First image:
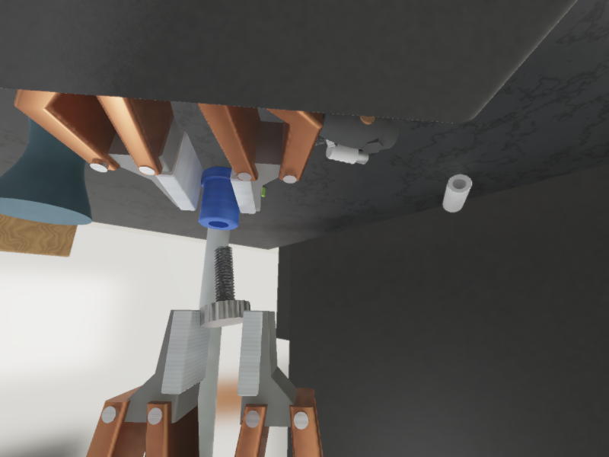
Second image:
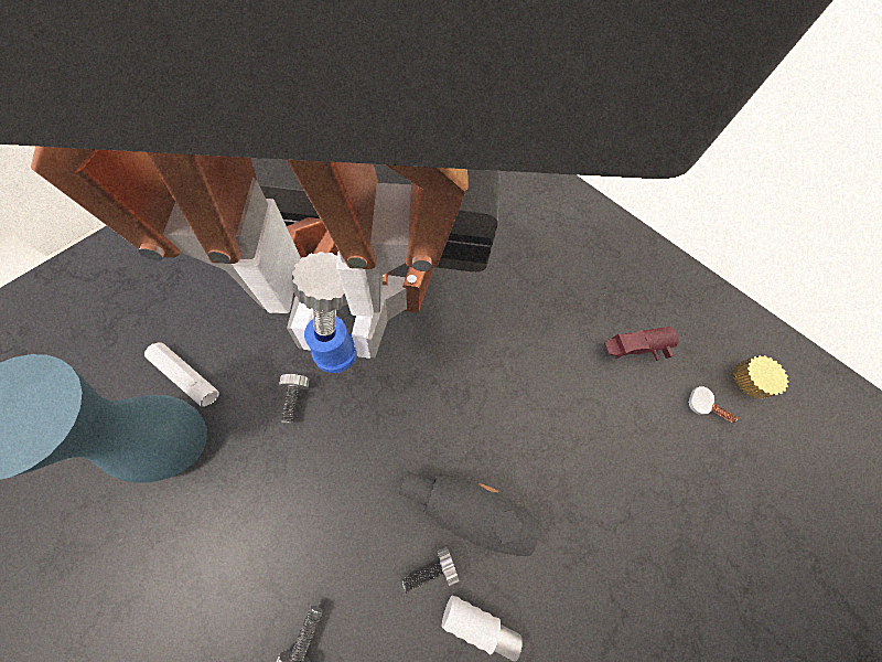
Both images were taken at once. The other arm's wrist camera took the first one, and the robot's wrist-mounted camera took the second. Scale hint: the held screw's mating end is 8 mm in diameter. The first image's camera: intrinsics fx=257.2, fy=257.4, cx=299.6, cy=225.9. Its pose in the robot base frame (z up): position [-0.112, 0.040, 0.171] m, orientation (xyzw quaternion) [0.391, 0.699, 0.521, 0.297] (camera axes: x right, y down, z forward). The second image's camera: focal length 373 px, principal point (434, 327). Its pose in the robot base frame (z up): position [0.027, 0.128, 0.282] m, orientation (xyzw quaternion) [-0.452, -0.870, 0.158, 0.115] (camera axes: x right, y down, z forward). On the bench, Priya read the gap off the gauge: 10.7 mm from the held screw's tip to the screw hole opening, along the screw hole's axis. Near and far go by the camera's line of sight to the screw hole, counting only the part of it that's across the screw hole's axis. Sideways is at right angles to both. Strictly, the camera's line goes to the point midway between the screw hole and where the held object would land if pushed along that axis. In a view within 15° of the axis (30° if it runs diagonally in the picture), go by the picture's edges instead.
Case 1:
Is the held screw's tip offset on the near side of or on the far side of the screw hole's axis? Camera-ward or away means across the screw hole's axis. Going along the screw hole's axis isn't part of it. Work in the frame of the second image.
near side
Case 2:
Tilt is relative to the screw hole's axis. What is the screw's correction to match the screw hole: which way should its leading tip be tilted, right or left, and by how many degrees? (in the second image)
Right, 13 degrees
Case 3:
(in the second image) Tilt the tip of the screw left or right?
Right
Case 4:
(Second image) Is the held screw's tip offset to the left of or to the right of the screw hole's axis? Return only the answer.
right
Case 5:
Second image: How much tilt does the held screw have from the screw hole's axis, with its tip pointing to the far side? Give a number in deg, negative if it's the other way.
-1
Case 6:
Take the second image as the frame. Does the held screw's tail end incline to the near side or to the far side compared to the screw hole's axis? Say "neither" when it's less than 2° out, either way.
neither
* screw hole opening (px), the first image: (218, 224)
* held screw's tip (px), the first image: (223, 249)
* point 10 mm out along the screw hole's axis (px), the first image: (216, 246)
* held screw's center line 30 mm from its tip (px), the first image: (226, 319)
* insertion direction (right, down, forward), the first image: [0.01, -0.95, 0.32]
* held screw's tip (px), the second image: (324, 327)
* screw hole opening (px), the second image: (325, 332)
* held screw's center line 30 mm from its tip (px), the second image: (324, 277)
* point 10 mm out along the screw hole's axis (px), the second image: (319, 321)
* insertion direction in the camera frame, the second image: [-0.06, 0.42, 0.91]
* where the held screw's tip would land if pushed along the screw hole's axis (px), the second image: (330, 338)
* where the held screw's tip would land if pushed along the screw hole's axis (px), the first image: (225, 226)
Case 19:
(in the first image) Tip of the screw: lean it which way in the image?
Right
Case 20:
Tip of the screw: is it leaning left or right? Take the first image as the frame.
Left.
